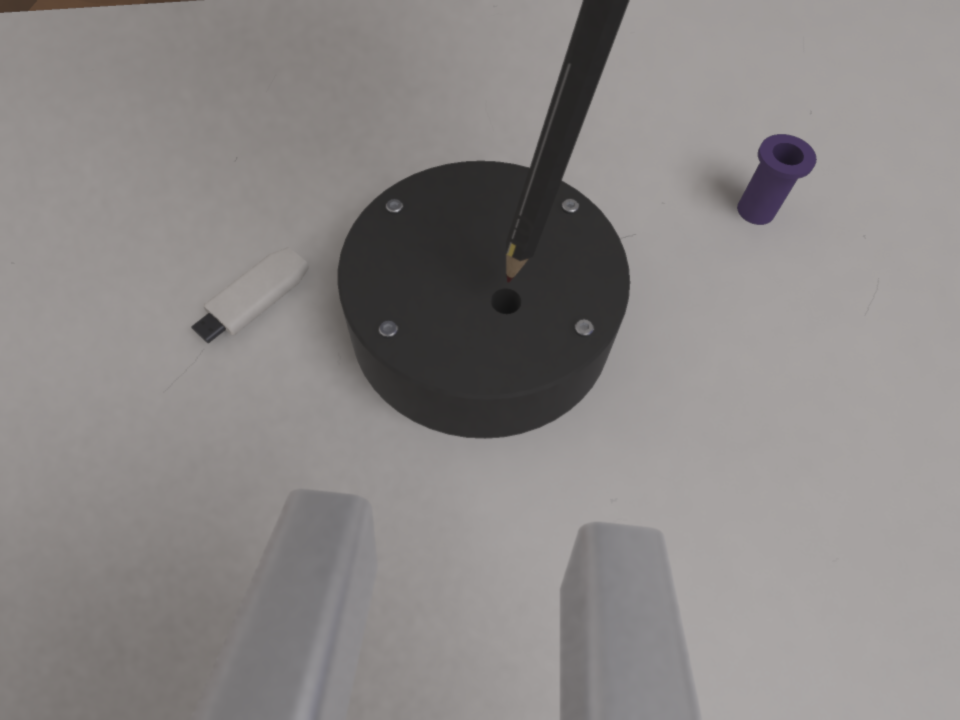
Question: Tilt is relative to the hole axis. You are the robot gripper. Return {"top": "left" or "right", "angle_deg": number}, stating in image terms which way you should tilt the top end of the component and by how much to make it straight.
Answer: {"top": "left", "angle_deg": 8}
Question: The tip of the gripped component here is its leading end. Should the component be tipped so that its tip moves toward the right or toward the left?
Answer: Its tip should move toward the right.
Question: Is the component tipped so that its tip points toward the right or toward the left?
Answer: Its tip points toward the left.
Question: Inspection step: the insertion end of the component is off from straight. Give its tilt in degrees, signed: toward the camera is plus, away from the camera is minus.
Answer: 5°
